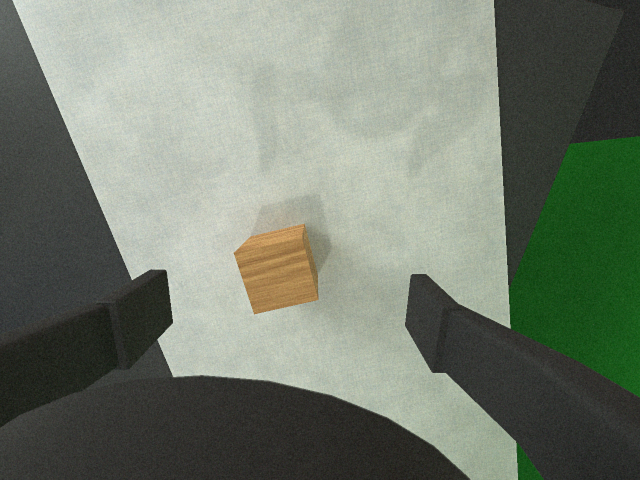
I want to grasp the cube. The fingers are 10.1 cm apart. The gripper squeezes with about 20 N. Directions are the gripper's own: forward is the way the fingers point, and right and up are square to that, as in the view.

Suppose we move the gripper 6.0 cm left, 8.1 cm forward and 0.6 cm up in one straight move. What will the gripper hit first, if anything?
The cube
